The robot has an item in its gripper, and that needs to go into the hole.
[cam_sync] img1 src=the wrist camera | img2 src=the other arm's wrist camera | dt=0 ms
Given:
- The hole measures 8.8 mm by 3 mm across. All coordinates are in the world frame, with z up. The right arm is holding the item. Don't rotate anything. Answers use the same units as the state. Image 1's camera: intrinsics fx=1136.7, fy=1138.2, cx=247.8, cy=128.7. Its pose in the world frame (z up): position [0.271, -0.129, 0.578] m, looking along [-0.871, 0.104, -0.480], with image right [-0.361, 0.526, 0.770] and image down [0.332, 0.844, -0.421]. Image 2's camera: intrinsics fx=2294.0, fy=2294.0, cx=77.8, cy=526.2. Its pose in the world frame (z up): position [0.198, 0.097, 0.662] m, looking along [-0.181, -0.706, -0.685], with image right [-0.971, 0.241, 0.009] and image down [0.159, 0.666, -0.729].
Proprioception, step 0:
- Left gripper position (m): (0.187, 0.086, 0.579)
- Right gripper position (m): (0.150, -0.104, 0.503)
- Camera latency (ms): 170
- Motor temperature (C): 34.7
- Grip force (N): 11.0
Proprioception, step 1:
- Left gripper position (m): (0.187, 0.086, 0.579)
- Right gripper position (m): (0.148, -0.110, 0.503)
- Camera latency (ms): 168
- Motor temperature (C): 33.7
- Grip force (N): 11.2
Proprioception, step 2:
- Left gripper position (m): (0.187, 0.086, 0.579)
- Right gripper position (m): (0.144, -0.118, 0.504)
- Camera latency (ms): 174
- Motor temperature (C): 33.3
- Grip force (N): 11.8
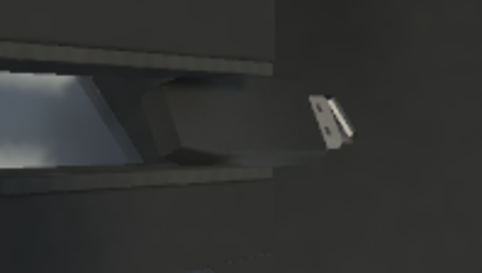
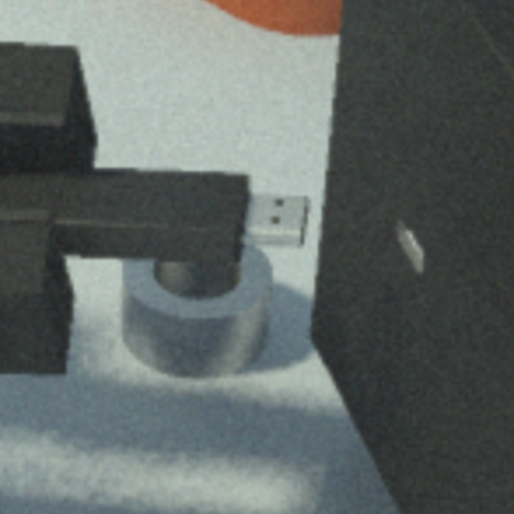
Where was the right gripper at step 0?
(0.150, -0.104, 0.503)

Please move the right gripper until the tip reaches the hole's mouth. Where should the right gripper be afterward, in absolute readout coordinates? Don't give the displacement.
(0.132, -0.116, 0.500)

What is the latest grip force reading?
11.8 N

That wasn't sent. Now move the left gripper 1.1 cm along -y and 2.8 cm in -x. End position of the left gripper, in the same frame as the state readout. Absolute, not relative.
(0.159, 0.075, 0.579)
